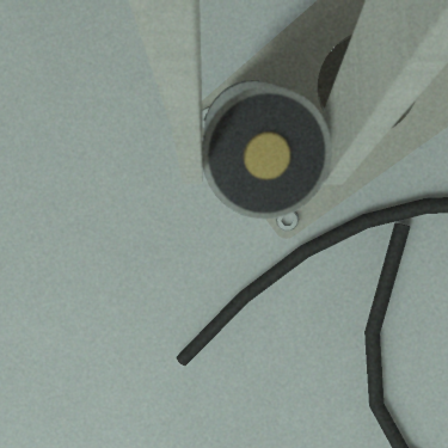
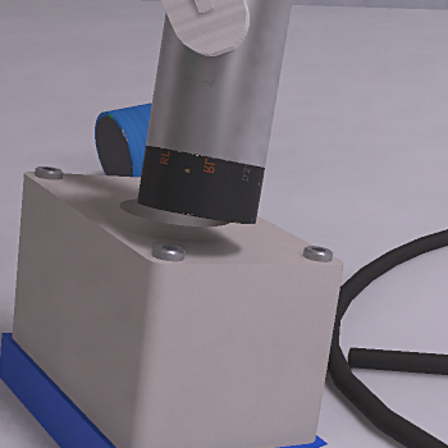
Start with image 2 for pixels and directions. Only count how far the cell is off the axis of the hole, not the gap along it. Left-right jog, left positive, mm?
4.7 mm

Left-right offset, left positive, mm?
-4.7 mm

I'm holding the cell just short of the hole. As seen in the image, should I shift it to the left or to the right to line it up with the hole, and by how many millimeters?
To the left, 4.7 mm

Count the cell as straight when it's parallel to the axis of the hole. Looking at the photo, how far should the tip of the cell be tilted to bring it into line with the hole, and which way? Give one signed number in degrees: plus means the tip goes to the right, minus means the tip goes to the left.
2°

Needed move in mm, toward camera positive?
-33.2 mm

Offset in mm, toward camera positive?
33.2 mm

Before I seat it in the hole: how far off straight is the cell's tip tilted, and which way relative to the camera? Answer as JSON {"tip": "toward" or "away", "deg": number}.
{"tip": "toward", "deg": 10}

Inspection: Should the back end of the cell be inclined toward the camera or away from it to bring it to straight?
The back end should be inclined 10° toward the camera.
